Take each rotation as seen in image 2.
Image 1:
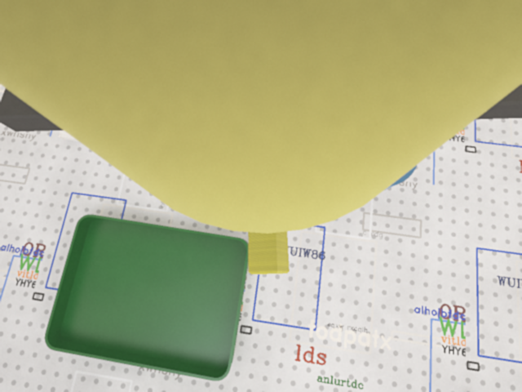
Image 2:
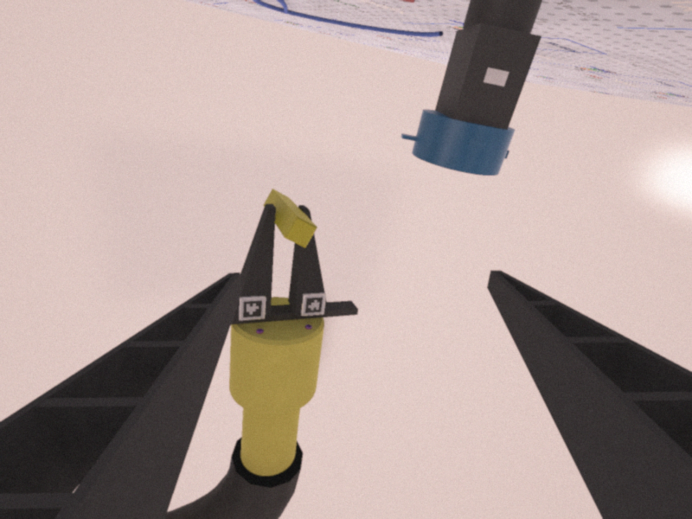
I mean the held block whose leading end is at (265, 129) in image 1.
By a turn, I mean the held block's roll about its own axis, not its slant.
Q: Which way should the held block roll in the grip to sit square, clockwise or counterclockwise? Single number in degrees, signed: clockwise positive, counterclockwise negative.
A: -25
